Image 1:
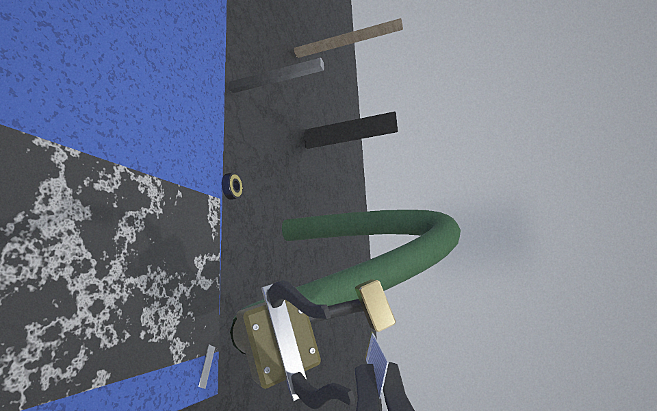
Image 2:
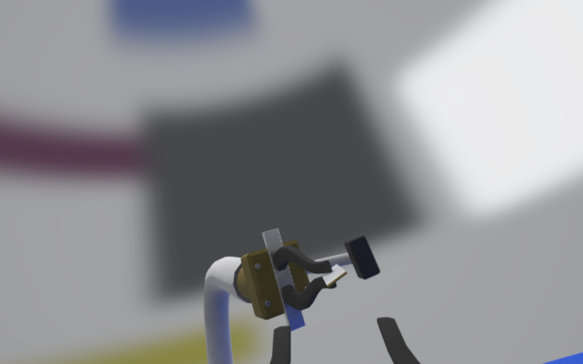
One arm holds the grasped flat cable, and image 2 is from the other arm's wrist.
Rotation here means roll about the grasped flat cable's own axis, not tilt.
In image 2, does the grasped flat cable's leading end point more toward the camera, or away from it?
toward

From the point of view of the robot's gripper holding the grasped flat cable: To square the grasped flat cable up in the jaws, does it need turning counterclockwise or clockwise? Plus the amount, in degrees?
counterclockwise, 19 degrees

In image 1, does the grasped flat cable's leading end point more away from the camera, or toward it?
away

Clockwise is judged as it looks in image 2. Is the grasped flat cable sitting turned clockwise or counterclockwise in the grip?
counterclockwise
